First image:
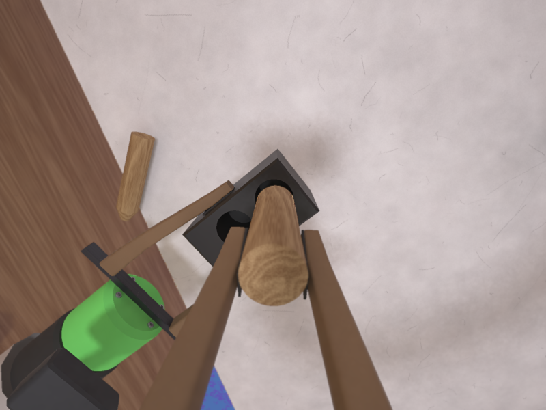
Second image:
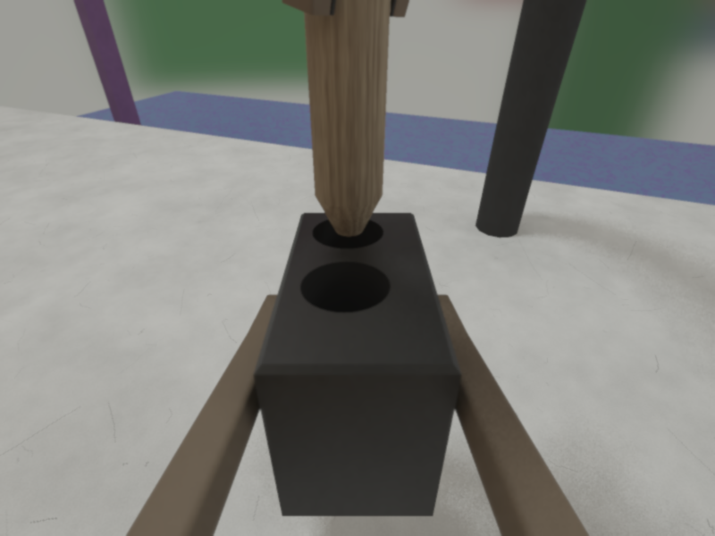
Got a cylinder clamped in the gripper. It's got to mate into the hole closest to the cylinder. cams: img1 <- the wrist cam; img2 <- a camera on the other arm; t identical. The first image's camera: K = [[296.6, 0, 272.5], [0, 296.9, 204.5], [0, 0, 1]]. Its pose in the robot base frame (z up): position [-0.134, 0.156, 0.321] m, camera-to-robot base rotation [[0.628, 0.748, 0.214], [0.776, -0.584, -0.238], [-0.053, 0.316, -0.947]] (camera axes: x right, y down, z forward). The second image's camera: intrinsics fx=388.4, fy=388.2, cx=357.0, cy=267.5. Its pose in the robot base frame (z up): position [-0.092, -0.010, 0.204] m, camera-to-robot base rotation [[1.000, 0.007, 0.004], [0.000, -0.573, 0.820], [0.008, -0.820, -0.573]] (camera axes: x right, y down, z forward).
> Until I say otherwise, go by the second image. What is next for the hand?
Move the cylinder 0.9 mm towards the camera. Then slide it straight in.
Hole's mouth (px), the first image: (274, 198)
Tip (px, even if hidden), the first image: (275, 198)
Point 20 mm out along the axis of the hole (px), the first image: (273, 207)
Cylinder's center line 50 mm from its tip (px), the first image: (274, 224)
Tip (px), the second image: (349, 229)
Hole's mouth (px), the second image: (347, 231)
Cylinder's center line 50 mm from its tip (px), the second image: (347, 77)
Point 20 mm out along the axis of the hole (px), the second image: (347, 177)
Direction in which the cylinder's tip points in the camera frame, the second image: [0.00, 0.85, 0.53]
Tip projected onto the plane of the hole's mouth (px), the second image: (349, 230)
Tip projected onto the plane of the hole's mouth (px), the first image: (275, 198)
